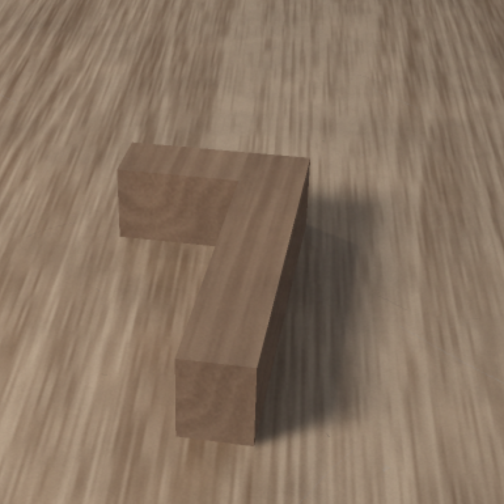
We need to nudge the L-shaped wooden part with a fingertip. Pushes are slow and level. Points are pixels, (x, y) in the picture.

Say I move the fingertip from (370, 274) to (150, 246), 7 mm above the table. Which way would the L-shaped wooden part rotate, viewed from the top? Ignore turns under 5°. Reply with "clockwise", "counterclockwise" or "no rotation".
counterclockwise
